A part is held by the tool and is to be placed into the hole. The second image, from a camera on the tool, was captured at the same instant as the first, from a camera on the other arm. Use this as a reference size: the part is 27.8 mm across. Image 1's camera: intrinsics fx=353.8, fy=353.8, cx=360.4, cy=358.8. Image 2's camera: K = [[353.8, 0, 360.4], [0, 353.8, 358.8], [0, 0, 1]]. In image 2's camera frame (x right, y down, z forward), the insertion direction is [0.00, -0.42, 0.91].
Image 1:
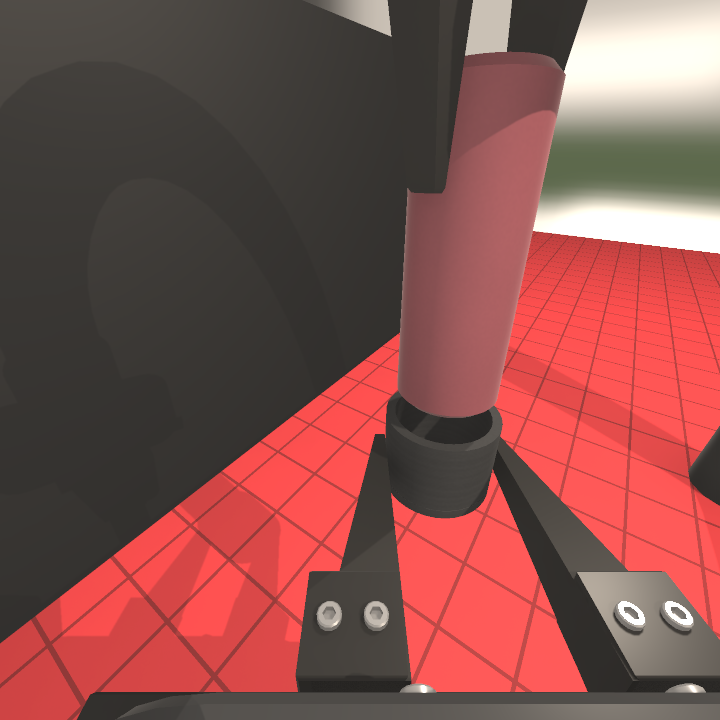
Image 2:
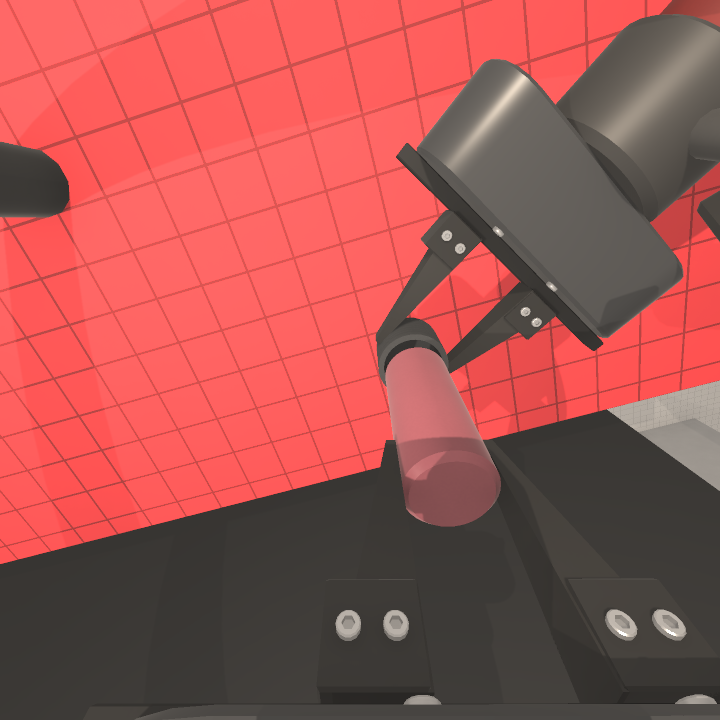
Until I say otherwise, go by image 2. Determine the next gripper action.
It's lined up and straight, so push it straight in.
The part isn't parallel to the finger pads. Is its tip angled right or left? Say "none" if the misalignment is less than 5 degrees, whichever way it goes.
none
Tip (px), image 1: (445, 392)
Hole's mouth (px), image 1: (442, 412)
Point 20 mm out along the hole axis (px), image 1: (450, 351)
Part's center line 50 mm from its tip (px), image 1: (470, 202)
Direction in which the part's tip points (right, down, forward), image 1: [0.00, 0.89, 0.46]
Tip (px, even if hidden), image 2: (415, 373)
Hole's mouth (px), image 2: (413, 367)
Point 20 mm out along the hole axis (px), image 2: (419, 387)
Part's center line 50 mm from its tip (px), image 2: (435, 442)
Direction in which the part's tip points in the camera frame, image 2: [0.00, -0.42, 0.91]
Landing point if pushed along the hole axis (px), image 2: (413, 367)
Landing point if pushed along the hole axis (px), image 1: (442, 412)
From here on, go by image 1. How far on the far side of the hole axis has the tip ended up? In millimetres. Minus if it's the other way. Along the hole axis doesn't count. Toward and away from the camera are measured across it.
0
